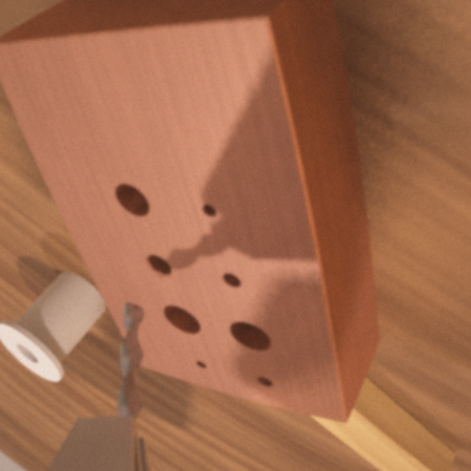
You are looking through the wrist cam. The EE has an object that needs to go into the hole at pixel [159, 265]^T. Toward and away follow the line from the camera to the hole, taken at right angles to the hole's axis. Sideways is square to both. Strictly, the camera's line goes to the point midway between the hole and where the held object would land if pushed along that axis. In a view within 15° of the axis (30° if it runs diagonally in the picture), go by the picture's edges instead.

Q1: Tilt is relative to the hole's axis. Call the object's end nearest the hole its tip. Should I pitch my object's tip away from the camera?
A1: No.
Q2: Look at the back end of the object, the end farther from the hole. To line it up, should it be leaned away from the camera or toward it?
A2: Away
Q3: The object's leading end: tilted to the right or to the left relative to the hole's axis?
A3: left
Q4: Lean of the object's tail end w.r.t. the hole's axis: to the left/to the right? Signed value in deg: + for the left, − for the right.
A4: -24
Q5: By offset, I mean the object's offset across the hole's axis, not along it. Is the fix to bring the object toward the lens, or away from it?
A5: Toward the lens, 7 mm.
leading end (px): (134, 307)
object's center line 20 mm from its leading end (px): (130, 385)
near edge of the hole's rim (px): (163, 260)
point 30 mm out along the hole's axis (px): (68, 376)
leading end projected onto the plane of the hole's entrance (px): (154, 282)
